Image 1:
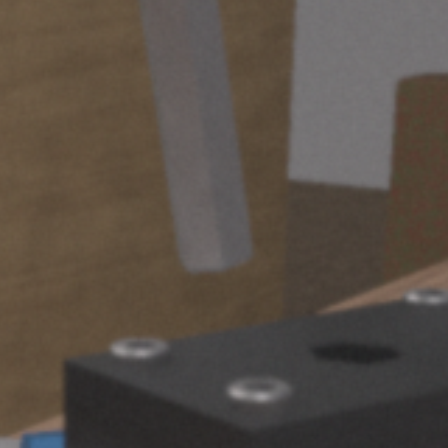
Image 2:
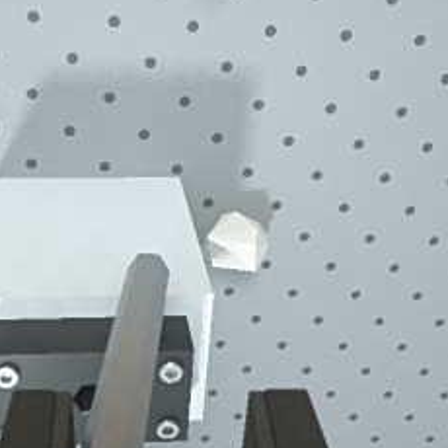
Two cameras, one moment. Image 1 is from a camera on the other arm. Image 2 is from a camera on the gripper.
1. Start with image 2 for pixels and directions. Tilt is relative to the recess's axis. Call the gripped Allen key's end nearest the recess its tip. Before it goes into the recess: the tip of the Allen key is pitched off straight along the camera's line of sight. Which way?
Away from the lens
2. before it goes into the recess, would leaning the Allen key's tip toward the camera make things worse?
no
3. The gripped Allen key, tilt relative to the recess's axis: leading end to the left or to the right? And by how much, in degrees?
11 degrees right
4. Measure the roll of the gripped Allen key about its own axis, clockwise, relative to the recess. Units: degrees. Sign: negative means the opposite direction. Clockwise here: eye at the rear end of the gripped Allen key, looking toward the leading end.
-2
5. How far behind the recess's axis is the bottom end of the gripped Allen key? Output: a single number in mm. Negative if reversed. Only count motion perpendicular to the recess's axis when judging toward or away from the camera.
-37.2
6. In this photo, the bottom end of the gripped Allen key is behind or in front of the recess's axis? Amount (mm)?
37.2 mm in front
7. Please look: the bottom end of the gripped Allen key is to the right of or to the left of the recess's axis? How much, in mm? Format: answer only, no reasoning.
15.4 mm right
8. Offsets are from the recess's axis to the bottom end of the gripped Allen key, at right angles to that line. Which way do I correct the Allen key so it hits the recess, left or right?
left
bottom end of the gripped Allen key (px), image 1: (216, 261)
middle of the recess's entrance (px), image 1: (356, 351)
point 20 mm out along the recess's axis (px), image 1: (368, 148)
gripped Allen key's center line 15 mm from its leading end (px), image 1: (198, 138)
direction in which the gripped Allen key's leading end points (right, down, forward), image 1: [0.19, 0.88, 0.44]
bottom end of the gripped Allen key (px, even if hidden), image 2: (149, 268)
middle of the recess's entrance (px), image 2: (92, 399)
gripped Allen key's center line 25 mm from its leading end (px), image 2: (135, 335)
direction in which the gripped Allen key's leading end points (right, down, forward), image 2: [0.12, -0.39, 0.91]
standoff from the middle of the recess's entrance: 0.9 mm
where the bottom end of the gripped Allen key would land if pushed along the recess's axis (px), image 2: (148, 265)
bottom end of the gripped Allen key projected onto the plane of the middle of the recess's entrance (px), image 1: (216, 269)
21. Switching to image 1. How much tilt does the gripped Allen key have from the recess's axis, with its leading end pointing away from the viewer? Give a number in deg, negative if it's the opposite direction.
6
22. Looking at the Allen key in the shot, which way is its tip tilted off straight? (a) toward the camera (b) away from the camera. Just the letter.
b
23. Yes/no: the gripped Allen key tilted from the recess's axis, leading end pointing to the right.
yes
